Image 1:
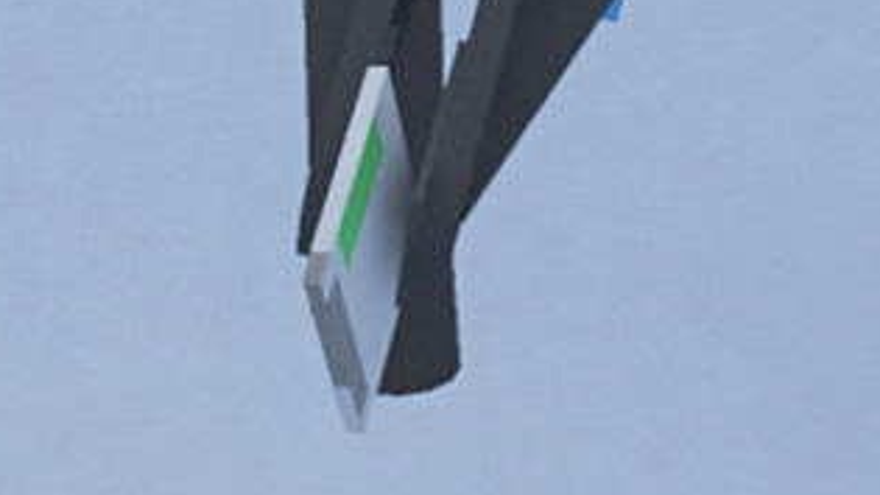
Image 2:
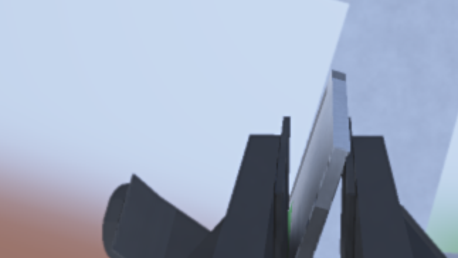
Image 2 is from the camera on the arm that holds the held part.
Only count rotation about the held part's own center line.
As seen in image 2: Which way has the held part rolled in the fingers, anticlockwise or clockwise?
clockwise

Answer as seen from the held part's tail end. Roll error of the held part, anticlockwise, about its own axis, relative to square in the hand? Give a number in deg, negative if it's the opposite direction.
-16.6

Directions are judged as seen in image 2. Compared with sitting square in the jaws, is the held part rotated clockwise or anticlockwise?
clockwise

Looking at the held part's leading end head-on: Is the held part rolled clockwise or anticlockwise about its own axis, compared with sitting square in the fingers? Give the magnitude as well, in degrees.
16.6 deg anticlockwise
